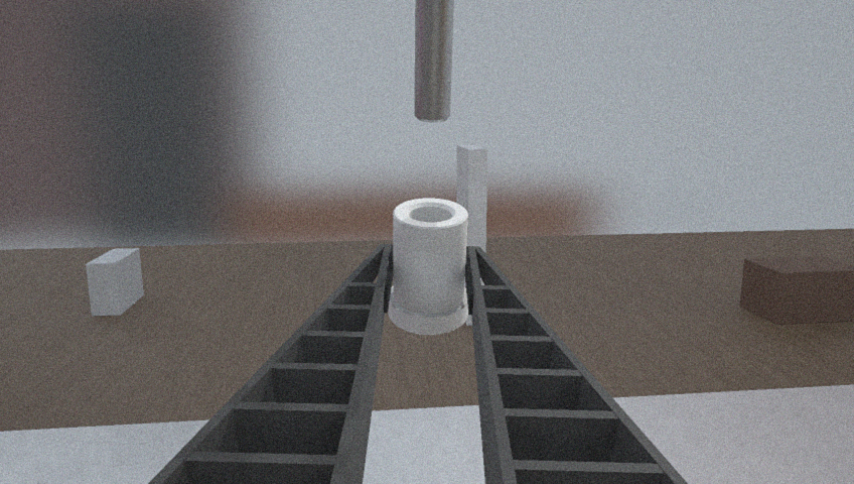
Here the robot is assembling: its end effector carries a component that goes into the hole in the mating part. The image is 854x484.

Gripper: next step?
It's lined up and straight, so guide it straight in.
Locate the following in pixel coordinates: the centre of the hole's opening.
(430, 211)
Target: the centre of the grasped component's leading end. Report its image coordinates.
(432, 118)
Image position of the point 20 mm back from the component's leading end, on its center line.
(434, 32)
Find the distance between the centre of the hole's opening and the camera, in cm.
16.2 cm
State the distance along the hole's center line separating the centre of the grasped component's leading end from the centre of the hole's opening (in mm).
24.5 mm
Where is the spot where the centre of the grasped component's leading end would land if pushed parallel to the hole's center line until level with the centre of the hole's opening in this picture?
(430, 211)
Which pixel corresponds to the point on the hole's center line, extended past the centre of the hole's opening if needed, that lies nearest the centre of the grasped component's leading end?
(432, 119)
